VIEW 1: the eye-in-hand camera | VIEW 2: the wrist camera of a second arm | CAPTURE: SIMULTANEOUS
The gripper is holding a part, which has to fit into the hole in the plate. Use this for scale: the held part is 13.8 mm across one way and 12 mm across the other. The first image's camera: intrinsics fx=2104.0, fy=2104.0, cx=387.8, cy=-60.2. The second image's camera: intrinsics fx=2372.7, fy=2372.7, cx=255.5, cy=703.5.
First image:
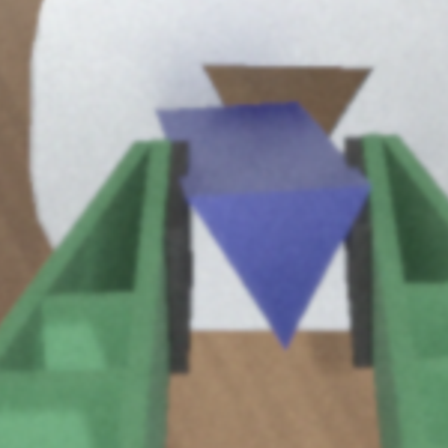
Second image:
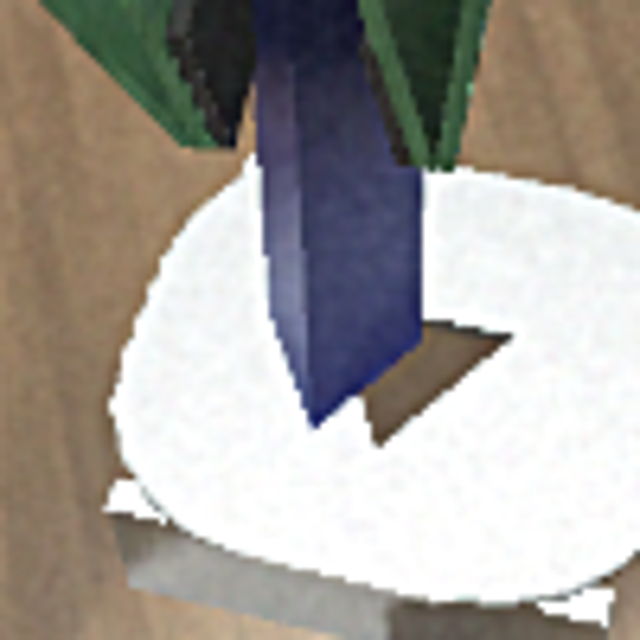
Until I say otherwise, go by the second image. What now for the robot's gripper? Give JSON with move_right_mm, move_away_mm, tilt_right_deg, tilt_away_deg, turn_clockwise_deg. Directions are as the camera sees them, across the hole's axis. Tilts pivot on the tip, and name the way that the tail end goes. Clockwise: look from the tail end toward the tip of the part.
{"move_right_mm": 6.4, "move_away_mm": 0.6, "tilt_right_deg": -3, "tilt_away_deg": -5, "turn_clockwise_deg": 4}
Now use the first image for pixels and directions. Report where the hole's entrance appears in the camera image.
(286, 115)
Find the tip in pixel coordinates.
(227, 146)
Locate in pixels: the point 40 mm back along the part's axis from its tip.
(270, 224)
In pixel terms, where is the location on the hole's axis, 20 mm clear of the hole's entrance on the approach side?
(307, 167)
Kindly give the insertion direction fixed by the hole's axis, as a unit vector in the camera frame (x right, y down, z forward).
[-0.14, -0.15, 0.98]
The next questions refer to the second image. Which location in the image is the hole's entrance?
(407, 360)
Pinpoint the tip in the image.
(334, 362)
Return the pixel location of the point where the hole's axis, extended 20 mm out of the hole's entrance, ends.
(398, 214)
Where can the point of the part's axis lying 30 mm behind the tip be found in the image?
(324, 104)
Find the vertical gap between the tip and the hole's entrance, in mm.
1.5 mm
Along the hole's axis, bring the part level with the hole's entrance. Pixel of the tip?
(335, 373)
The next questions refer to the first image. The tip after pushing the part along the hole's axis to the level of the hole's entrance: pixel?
(226, 142)
